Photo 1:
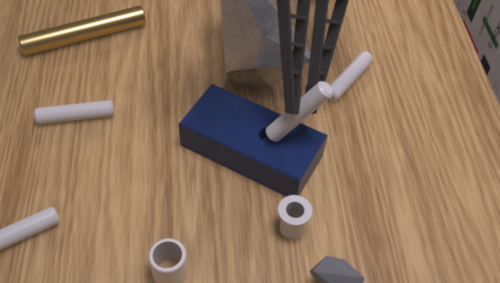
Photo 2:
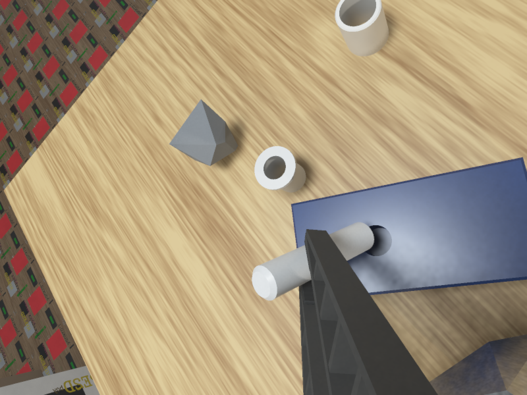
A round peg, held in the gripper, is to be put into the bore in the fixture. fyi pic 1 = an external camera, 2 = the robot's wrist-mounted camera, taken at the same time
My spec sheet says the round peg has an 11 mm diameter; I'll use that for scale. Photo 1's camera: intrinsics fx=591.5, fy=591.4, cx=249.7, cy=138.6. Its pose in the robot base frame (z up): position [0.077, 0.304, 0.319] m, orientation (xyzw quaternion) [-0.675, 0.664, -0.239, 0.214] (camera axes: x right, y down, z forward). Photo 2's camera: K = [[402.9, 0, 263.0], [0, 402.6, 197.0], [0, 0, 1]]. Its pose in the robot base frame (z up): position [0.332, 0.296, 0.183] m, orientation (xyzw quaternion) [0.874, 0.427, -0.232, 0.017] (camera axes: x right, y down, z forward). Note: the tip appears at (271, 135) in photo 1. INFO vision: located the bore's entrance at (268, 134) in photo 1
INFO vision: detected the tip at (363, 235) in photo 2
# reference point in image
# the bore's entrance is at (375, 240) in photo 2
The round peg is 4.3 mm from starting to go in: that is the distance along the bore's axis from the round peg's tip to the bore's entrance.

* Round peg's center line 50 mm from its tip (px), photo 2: (266, 282)
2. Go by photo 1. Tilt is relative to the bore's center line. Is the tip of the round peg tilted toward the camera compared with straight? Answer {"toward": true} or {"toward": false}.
{"toward": true}
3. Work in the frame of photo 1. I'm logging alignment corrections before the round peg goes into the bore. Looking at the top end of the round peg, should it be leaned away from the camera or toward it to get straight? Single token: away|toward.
toward
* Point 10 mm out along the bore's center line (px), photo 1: (269, 124)
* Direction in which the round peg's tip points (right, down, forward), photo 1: [-0.58, 0.51, 0.63]
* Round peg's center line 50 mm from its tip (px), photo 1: (324, 89)
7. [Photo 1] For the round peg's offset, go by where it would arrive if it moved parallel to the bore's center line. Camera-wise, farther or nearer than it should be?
Nearer
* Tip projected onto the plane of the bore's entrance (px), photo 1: (271, 139)
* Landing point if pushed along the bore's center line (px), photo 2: (365, 236)
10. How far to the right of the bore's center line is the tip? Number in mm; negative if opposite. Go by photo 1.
2.3
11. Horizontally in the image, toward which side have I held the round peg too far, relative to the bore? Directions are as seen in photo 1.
The right.
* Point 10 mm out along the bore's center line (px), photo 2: (371, 238)
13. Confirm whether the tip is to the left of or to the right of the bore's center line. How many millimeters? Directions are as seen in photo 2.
Left, 3.7 mm
